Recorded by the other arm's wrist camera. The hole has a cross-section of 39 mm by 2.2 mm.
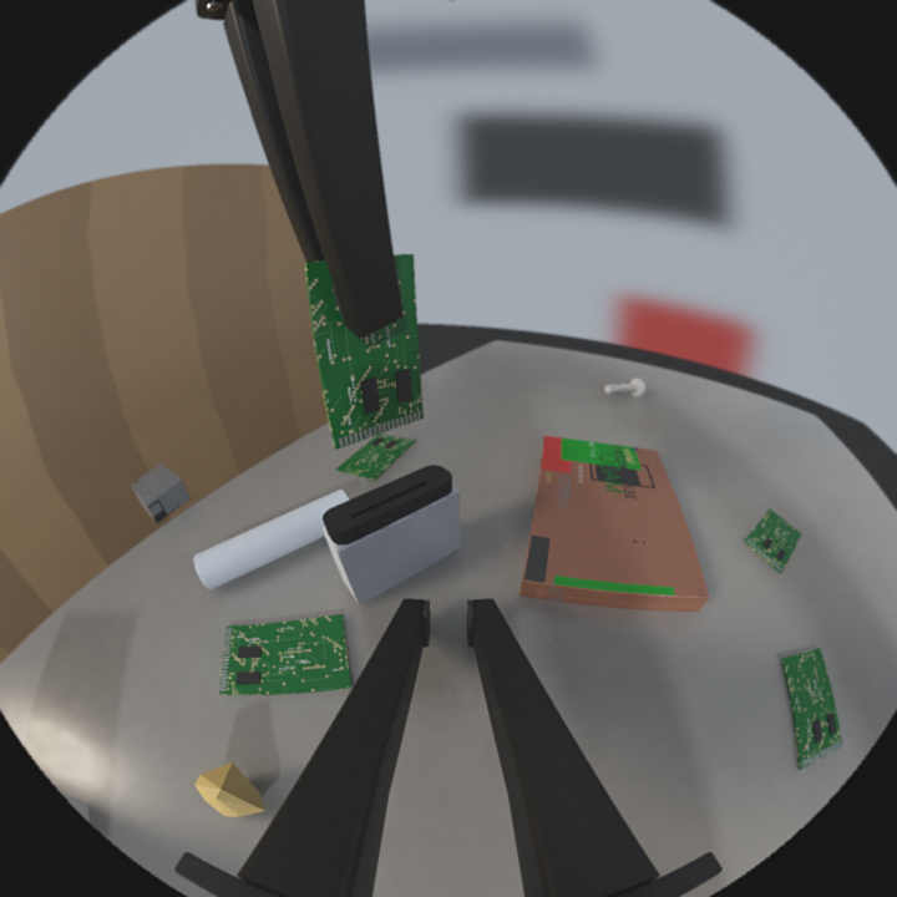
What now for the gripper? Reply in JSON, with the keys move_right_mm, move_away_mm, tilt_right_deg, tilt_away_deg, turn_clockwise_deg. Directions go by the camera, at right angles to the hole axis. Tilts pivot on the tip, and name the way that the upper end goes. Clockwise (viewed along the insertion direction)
{"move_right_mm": 0.1, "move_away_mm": 0.0, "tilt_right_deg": 0, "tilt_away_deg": 0, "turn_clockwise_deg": 0}
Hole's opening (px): (391, 497)
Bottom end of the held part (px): (381, 432)
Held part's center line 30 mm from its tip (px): (371, 356)
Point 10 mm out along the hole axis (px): (388, 479)
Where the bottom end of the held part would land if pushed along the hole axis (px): (391, 497)
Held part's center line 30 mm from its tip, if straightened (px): (371, 356)
